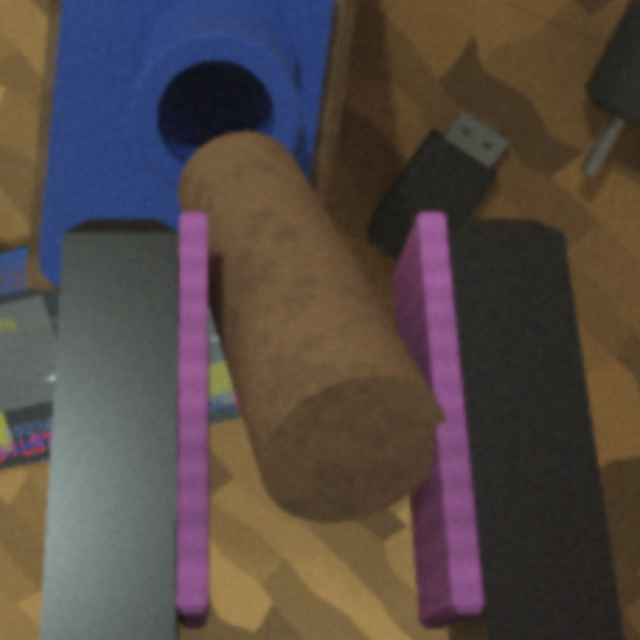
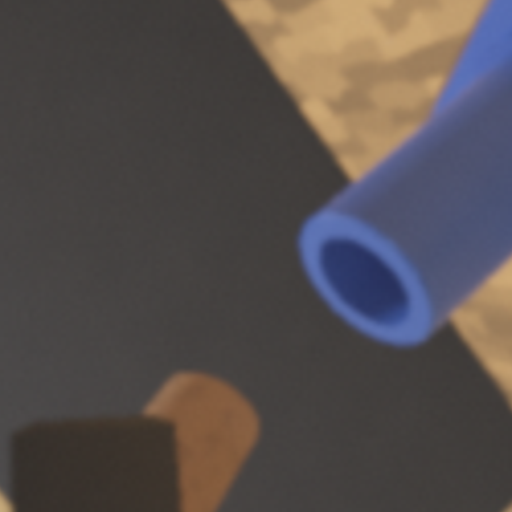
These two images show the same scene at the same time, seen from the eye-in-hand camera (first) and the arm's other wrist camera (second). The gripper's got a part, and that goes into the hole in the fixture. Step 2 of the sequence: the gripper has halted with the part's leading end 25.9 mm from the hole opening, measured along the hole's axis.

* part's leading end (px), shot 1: (238, 185)
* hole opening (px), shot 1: (215, 118)
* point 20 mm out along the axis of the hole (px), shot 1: (217, 166)
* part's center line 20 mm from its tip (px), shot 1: (297, 319)
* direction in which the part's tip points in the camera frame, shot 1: [-0.21, -0.47, 0.86]
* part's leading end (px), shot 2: (211, 411)
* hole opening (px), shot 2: (362, 282)
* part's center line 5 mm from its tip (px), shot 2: (190, 441)
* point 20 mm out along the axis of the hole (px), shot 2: (246, 385)
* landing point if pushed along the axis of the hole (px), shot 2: (366, 274)
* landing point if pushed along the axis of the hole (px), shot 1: (232, 119)
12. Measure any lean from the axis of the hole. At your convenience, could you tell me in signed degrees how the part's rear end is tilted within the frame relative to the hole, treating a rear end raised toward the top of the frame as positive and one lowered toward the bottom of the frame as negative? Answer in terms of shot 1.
-16°
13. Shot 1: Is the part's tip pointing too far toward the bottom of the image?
No
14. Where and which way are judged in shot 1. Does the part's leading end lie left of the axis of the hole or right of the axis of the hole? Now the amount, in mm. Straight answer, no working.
right, 1.9 mm
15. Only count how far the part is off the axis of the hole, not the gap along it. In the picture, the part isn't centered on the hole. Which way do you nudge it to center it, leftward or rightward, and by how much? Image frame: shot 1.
Leftward, 1.9 mm
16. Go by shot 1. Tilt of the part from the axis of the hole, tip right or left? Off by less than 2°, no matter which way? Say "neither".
left
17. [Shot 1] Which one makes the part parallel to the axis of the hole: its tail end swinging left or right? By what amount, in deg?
left, 12°
